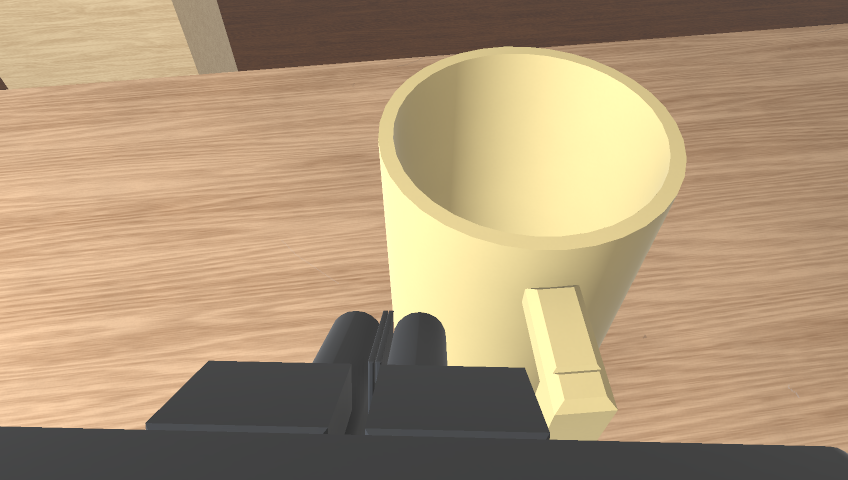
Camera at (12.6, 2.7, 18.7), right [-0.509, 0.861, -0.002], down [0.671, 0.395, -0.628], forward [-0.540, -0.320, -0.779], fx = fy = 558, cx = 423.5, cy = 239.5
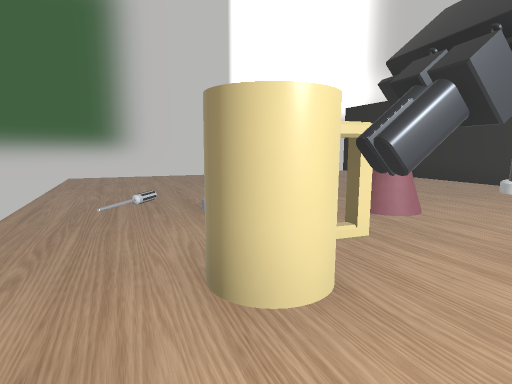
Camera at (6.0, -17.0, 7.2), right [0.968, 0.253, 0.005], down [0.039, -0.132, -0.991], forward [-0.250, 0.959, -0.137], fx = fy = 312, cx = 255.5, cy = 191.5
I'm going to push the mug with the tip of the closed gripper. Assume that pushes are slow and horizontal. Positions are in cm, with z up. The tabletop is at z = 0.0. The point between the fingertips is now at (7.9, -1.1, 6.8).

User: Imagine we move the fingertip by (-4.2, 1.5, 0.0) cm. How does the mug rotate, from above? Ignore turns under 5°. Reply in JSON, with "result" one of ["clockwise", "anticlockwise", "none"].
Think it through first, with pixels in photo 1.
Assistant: The push goes from (388, 358) to (521, 259).
In photo 1, it goes mostly right.
The center of mass is at (507, 286). Projected to the push's height, it's at (517, 236).
The push's line passes below the center of mass.
Pushing right, below the center of mass, turns it counterclockwise.
Answer: {"result": "anticlockwise"}

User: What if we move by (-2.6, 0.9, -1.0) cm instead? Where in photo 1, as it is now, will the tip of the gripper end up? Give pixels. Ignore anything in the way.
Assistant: (471, 314)

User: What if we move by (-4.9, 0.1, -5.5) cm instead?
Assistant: (473, 323)

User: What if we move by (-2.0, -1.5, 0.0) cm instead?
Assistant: (382, 273)

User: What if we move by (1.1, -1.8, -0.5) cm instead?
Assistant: (301, 368)
